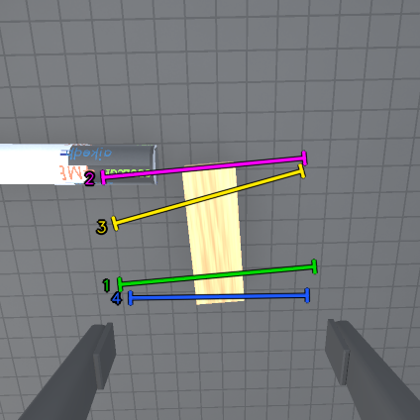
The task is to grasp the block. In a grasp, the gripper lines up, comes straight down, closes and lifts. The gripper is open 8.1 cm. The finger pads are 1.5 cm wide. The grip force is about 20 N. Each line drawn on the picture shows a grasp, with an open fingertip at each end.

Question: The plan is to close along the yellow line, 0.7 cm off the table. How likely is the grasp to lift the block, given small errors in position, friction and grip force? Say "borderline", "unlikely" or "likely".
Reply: likely
